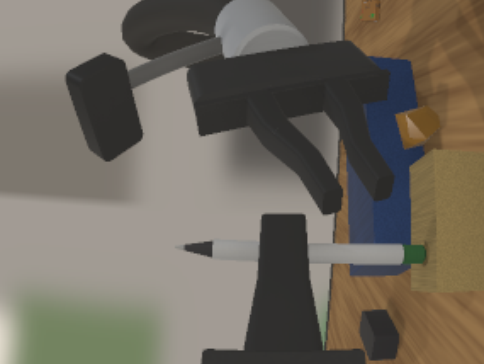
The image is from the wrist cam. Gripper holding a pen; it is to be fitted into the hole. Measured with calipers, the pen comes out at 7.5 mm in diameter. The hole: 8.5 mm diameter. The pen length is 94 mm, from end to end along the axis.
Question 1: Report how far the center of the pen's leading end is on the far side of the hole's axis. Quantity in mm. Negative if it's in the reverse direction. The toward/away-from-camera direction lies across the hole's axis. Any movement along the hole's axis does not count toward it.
0

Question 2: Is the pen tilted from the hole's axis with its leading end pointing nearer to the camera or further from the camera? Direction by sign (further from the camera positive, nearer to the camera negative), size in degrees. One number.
0

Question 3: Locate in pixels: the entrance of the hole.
(424,253)

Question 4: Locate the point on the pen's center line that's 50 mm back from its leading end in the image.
(294,252)

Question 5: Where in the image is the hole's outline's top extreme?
(424,242)

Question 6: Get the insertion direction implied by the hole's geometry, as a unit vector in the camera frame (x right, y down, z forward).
[1.00, 0.04, 0.04]

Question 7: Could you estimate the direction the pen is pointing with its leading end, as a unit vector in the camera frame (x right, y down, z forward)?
[1.00, 0.04, 0.04]

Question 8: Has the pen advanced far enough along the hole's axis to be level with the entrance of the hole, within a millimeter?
Yes

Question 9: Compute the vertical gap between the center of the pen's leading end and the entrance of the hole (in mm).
0 mm

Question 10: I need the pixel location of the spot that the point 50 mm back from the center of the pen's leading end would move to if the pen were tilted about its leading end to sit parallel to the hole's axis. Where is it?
(294,252)

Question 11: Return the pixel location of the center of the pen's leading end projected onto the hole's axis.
(423,253)

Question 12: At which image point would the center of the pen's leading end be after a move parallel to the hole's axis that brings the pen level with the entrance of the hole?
(424,254)

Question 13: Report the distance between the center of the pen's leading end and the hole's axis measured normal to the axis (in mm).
0 mm

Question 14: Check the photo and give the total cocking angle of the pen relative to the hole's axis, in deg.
0°
